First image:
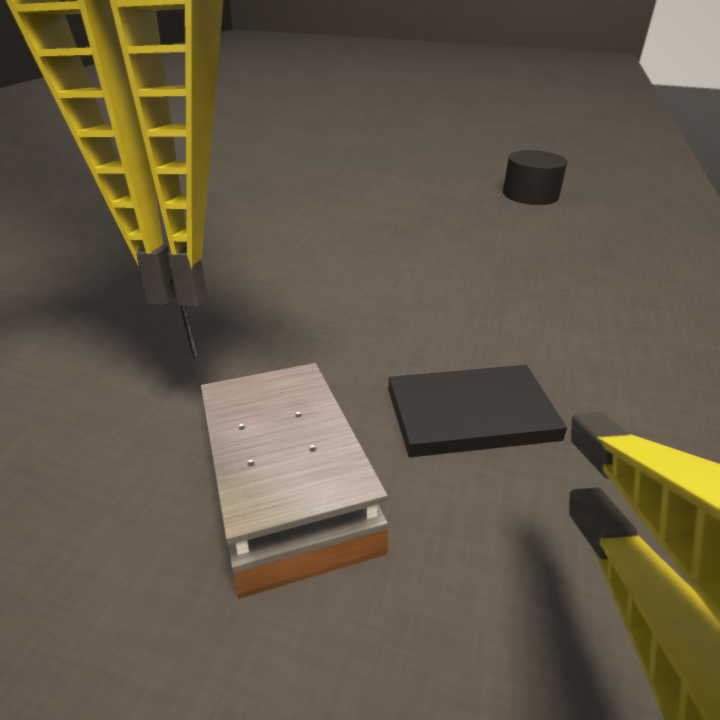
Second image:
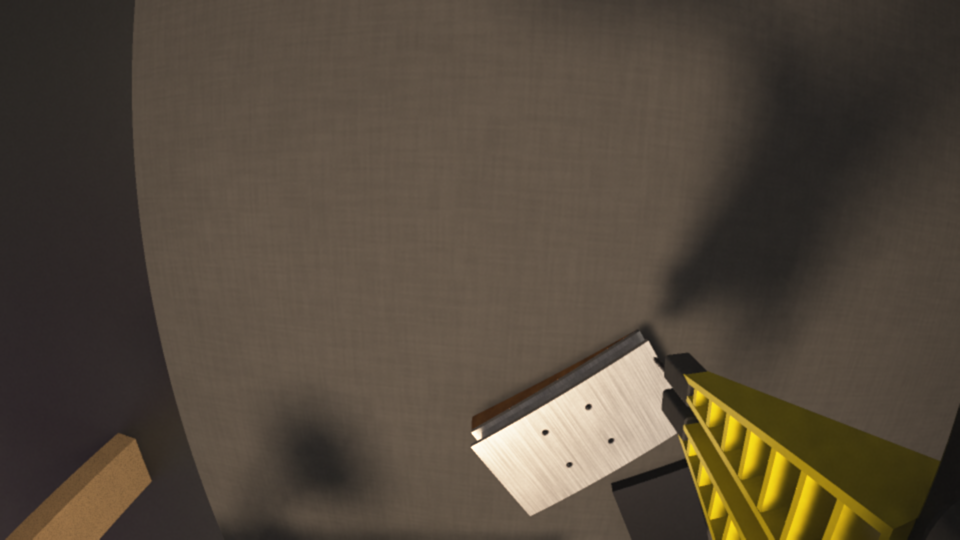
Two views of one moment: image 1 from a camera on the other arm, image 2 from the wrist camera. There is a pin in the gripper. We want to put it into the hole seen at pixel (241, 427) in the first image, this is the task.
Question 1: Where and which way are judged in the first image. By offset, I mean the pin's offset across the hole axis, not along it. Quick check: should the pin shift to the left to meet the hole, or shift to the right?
It should shift to the right.
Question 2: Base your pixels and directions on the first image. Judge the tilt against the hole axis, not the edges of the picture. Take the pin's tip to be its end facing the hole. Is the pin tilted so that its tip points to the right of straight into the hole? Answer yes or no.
yes
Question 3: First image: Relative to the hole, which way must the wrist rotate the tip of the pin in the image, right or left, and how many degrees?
Left, 2.4 degrees
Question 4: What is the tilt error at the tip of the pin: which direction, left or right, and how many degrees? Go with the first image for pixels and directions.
Right, 2.4°
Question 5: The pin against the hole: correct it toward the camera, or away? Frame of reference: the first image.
toward the camera
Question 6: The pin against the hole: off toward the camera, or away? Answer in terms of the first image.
away
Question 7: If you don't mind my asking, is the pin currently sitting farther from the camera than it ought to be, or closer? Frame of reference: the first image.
farther
